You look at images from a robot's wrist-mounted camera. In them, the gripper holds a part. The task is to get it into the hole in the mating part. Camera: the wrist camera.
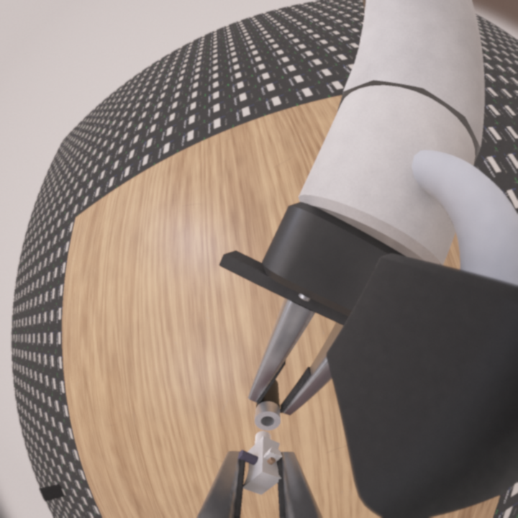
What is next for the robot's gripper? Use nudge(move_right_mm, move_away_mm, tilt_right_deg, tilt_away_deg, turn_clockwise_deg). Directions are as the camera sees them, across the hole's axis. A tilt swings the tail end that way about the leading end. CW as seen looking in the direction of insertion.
nudge(1.8, 3.6, -1, 1, 0)
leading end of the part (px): (263, 436)
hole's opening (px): (267, 421)
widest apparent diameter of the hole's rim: 14 px
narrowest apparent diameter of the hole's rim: 10 px
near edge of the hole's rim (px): (267, 416)
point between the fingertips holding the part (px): (261, 456)
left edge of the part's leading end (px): (255, 435)
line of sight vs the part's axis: 41 degrees
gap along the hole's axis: 16.7 mm
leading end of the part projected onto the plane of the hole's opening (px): (264, 416)
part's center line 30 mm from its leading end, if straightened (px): (260, 484)
